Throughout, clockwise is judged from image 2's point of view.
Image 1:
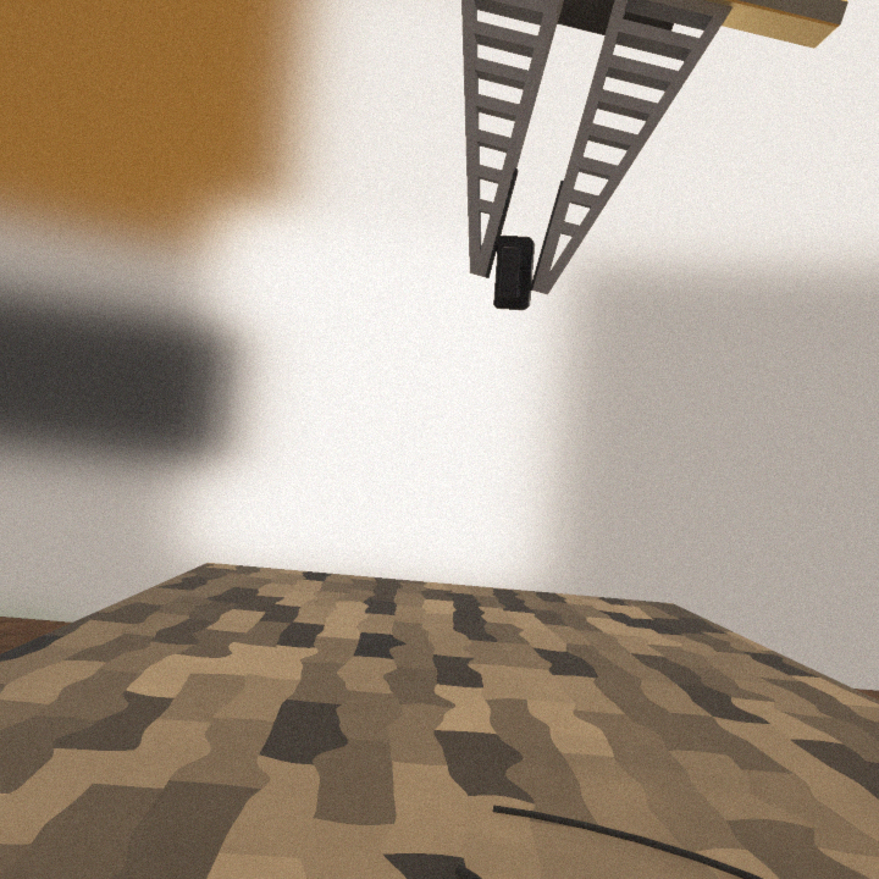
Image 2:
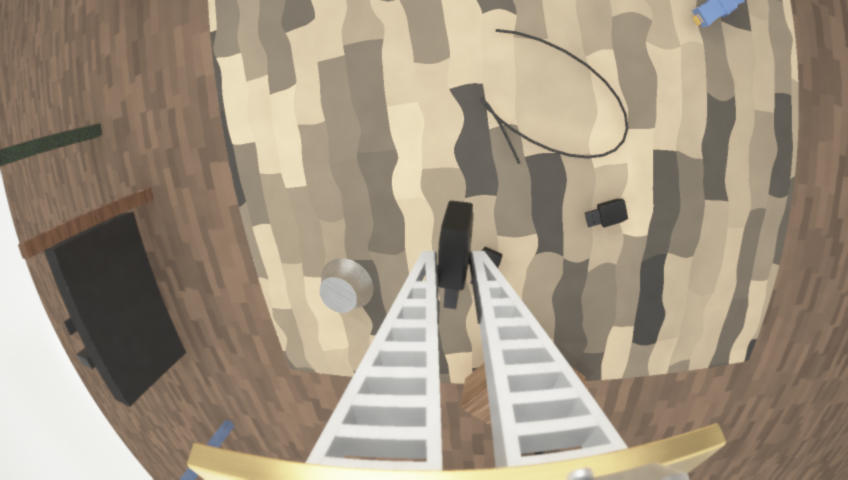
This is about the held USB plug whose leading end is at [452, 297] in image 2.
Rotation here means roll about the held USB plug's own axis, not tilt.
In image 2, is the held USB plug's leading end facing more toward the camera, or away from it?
away

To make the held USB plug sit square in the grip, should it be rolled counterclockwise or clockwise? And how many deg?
counterclockwise, 12°
